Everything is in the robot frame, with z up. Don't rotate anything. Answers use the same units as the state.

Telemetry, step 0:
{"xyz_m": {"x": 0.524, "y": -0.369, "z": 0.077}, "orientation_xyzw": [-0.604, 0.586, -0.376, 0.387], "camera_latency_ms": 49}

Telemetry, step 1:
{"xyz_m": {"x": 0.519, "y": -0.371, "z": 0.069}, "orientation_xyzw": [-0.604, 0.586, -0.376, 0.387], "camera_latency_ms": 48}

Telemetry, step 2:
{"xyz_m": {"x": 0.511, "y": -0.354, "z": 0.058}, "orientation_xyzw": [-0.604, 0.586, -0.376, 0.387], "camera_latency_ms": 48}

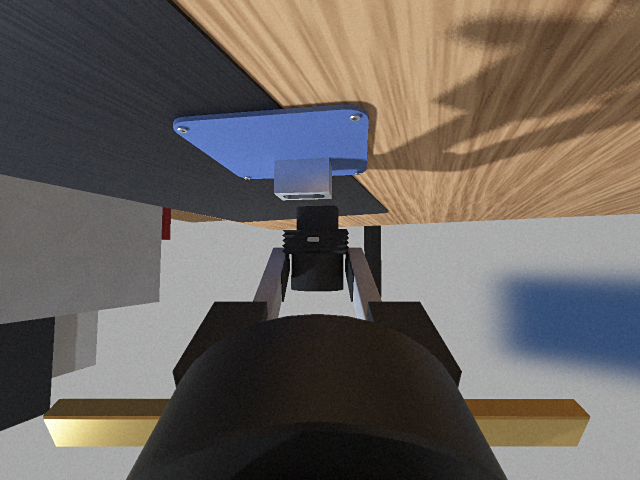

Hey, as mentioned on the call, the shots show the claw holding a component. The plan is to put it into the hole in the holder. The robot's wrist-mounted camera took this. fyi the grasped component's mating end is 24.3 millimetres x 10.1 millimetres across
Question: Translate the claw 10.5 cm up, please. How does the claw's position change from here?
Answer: {"x": 0.000, "y": 0.000, "z": 0.105}
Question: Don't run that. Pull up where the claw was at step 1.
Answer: {"x": 0.519, "y": -0.371, "z": 0.069}
